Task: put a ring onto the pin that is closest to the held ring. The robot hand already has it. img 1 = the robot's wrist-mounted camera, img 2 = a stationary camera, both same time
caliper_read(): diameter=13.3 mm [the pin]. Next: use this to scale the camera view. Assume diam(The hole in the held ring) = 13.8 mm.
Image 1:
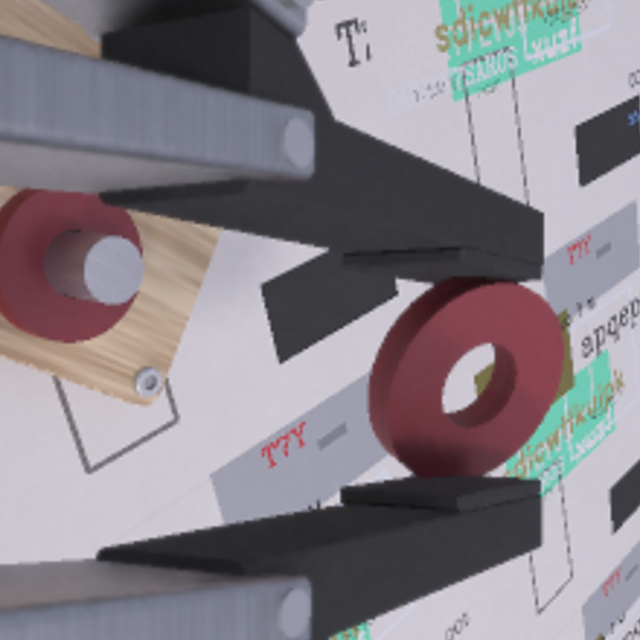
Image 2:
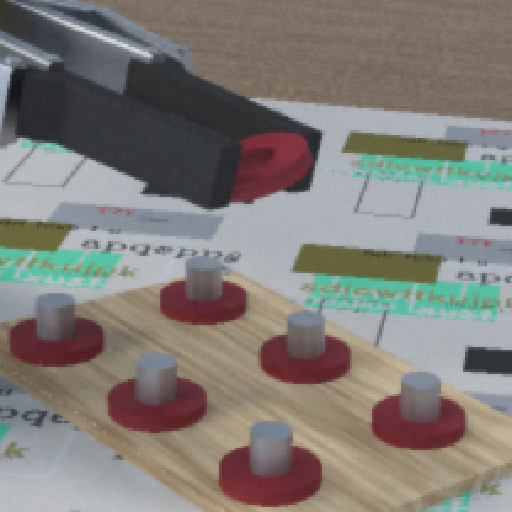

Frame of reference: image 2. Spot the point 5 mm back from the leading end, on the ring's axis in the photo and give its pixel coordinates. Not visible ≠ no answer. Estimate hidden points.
(253, 160)

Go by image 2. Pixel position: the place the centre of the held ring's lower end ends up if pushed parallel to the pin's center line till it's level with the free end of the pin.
(258, 437)

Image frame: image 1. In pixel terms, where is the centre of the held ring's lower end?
(458, 371)

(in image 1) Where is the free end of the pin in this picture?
(114, 270)

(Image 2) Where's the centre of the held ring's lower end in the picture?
(259, 176)

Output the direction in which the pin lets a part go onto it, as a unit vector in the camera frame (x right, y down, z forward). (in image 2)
[-0.10, 0.89, 0.44]

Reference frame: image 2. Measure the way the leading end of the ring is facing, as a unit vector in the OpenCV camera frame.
[0.21, 0.81, 0.55]

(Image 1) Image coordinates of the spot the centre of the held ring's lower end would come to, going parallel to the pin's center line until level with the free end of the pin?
(109, 302)

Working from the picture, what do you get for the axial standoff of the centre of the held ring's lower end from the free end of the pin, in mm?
86 mm

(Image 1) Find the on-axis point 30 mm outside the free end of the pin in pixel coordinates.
(217, 288)

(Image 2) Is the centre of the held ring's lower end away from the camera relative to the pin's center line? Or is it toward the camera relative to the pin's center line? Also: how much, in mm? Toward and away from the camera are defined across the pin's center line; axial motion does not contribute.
Toward, 5 mm

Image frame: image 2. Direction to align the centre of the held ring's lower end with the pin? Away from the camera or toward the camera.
Away

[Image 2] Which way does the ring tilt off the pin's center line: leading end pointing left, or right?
Right

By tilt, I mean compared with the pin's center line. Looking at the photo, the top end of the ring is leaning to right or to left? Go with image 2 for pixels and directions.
left

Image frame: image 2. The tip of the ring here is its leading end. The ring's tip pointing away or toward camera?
away

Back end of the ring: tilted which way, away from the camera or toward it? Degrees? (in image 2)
Toward the camera, 4°

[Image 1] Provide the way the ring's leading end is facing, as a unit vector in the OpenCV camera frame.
[-0.62, -0.40, 0.68]

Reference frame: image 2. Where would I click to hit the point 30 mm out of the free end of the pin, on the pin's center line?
(271, 344)

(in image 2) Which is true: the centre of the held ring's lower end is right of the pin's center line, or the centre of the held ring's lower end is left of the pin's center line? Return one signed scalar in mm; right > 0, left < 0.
-4

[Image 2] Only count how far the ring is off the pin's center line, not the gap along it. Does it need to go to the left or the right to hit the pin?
right

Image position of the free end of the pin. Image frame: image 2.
(270, 430)

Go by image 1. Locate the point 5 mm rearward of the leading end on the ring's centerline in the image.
(477, 384)

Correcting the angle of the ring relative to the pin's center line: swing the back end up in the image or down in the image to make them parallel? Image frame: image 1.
Up
